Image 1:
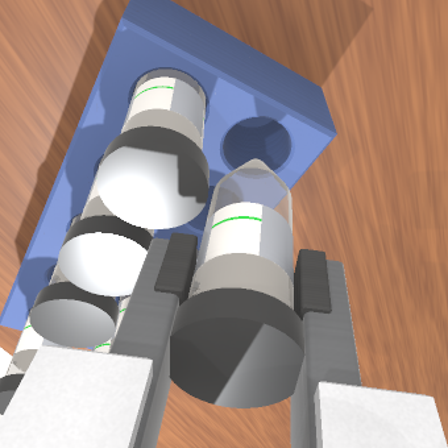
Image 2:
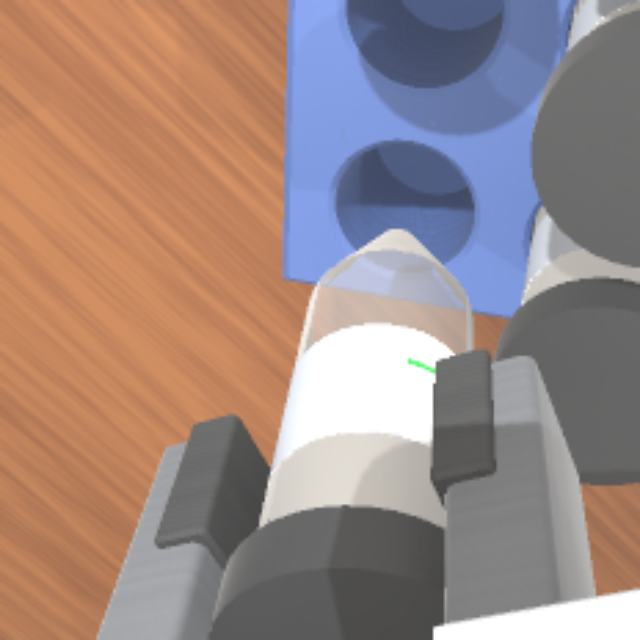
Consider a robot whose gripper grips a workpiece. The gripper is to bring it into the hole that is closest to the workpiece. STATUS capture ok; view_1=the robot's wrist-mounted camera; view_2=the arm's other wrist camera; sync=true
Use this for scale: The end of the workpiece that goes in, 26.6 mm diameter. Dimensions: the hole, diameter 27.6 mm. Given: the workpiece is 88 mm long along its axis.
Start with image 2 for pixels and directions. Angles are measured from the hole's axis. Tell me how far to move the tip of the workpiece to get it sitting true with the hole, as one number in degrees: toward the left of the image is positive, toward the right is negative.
-8.6°
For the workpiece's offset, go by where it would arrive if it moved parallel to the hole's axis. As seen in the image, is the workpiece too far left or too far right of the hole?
Too far right
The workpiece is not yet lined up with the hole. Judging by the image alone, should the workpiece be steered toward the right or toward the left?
Toward the left
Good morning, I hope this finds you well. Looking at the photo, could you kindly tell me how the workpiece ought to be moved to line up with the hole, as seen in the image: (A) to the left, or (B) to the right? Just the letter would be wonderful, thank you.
A
